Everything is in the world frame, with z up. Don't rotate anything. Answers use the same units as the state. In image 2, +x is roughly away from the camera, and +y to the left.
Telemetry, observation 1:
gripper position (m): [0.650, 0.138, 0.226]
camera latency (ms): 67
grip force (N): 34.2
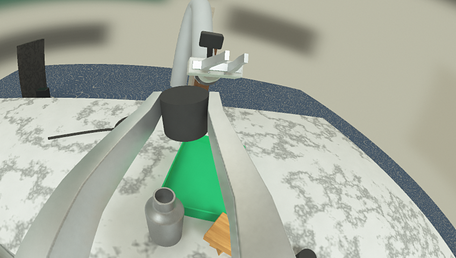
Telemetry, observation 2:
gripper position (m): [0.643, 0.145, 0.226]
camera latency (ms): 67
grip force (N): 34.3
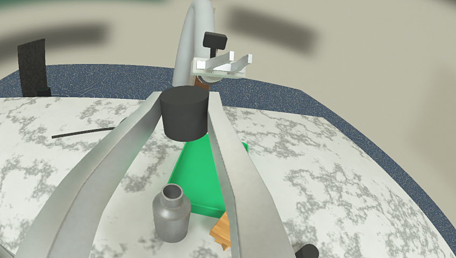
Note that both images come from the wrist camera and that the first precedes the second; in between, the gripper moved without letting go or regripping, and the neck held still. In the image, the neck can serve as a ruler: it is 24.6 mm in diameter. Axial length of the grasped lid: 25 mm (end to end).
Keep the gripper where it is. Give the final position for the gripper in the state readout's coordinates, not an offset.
[0.643, 0.145, 0.226]
